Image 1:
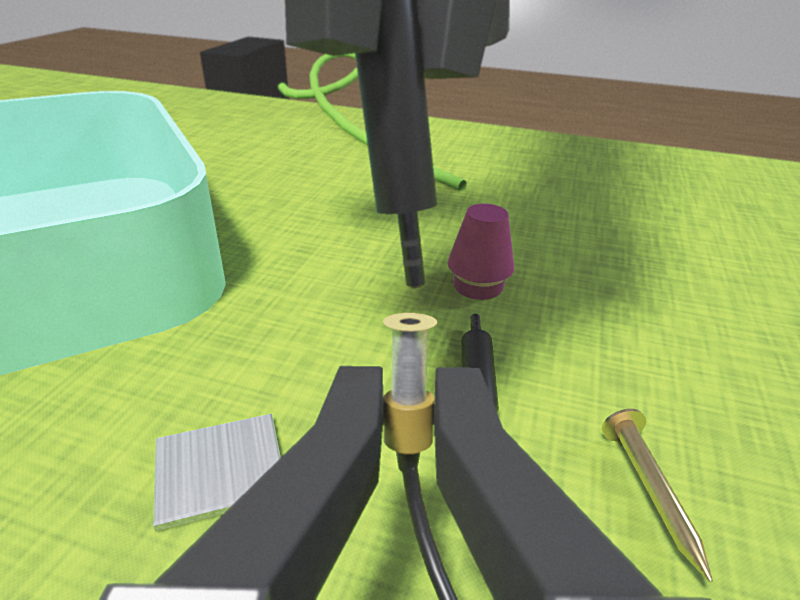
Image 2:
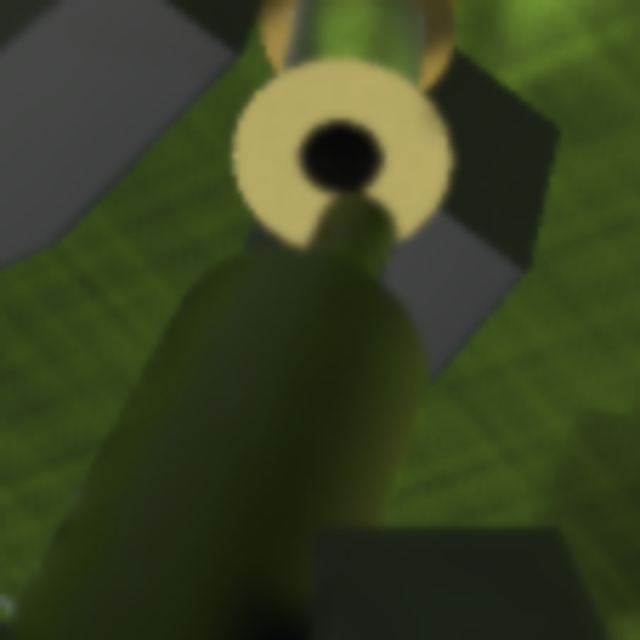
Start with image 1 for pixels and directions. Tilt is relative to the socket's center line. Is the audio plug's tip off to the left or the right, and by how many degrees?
The right, 7°

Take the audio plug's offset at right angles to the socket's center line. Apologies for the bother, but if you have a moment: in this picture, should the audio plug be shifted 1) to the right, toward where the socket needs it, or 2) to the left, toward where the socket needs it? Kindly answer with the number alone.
2

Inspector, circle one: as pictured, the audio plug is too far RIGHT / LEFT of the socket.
Right

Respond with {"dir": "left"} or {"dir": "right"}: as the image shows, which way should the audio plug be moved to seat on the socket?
{"dir": "left"}

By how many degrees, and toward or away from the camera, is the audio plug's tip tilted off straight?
2 degrees, away from the camera.

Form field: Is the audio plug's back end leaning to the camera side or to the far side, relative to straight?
The back end leans 2° to the camera side.

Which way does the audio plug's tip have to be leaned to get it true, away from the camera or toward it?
Toward

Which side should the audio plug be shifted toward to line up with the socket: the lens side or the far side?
the lens side
